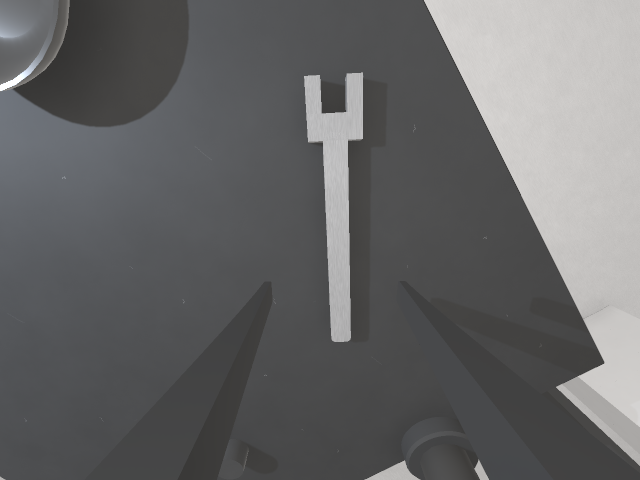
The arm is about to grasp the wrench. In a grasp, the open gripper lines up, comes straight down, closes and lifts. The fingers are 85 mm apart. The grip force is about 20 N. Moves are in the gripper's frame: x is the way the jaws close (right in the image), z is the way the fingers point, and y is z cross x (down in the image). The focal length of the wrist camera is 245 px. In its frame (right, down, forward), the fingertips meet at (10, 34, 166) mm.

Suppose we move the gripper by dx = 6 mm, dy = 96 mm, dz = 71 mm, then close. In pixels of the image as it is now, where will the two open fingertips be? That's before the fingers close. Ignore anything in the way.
(295, 338) and (375, 338)

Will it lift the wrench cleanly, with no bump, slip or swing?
No

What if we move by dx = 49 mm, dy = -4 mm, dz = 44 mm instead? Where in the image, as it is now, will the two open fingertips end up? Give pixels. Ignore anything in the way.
(338, 260) and (439, 259)

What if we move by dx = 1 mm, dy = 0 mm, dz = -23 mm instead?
(266, 309) and (410, 308)

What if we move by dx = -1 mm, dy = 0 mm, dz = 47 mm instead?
(280, 264) and (379, 263)

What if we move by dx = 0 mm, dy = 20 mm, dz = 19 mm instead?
(278, 301) and (387, 301)
